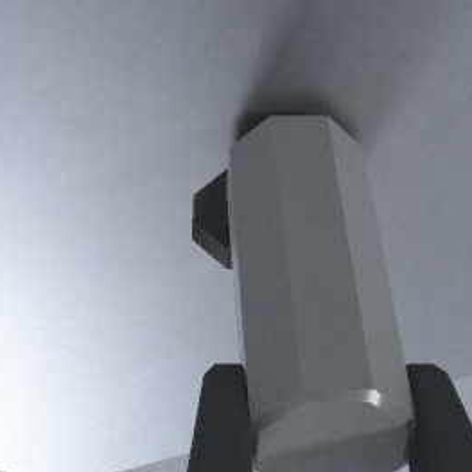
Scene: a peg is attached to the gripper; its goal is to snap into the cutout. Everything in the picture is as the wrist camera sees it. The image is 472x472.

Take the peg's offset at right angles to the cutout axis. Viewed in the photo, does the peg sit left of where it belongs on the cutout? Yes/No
No
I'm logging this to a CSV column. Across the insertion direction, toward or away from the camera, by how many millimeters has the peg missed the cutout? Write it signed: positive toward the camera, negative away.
5
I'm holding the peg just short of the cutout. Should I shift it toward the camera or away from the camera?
I should shift it away from the camera.
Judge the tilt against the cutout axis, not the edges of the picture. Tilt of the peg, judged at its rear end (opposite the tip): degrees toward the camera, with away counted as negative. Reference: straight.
-6°
